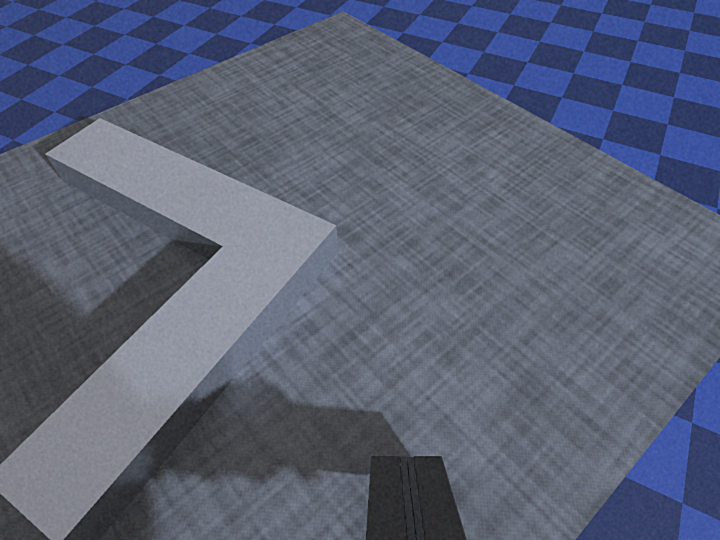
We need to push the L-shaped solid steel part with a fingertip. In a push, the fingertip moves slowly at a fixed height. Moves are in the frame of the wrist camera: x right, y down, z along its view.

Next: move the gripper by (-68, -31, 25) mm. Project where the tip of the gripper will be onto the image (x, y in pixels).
(189, 345)

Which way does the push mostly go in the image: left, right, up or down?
left

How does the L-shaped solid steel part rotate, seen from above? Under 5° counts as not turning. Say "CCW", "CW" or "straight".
CW
